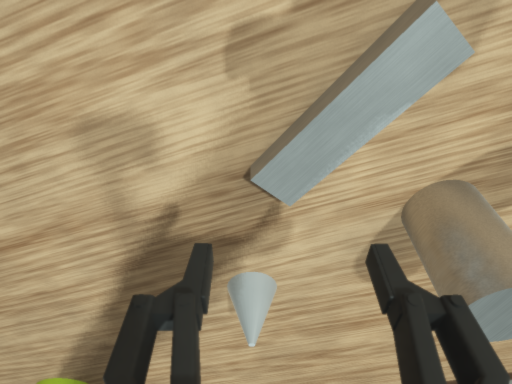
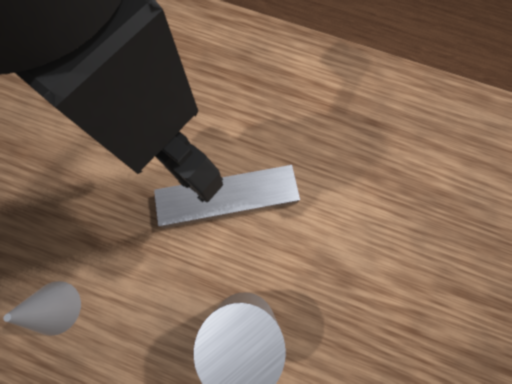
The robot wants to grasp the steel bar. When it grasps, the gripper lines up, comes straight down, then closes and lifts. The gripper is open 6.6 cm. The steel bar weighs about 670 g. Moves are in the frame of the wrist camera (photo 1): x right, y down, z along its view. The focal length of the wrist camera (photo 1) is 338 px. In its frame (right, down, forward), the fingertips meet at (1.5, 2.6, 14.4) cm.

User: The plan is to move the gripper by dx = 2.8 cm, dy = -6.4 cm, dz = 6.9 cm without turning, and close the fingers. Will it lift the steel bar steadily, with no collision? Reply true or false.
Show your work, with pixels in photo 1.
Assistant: Open fingertips: (270, 131) and (375, 132)
Their height above the table: 0.7 cm
Way in: clear.
The fingers overlap it by 1.1 cm from their tips.
Width at the pads: 5.6 cm
Once gripped, the pads press on it about 30° from head-on.
Weight: about 670 g
Center of mass: (345, 117), 1.4 cm horizontally from the middle of where it's gripped
That's more twist than the pads can resist.
Answer: false

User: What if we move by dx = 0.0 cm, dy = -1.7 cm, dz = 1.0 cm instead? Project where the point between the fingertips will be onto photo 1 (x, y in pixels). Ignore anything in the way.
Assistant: (288, 210)

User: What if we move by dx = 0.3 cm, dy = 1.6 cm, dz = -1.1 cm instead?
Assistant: (301, 298)

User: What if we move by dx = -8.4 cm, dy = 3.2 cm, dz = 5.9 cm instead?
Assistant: (140, 288)

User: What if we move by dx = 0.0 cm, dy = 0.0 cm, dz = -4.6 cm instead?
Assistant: (306, 280)

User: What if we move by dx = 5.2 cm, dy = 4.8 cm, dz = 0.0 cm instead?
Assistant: (412, 365)

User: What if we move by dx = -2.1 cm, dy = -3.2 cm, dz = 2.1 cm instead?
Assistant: (243, 178)

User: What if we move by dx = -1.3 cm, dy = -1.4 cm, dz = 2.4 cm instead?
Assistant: (259, 216)
